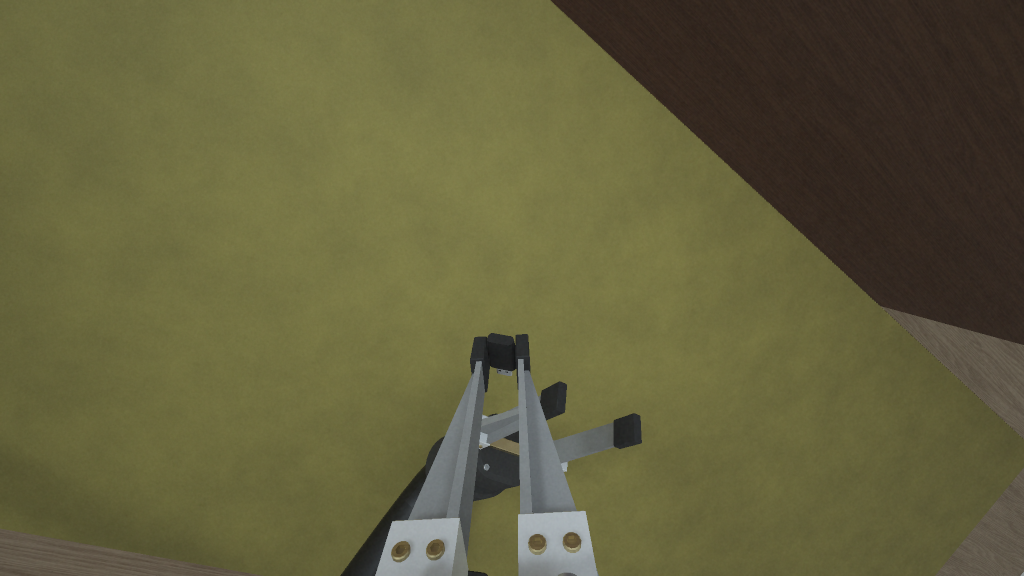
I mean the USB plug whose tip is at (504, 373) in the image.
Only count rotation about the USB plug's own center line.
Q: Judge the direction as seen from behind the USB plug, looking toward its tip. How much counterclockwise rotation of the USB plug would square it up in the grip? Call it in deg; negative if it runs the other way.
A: 17
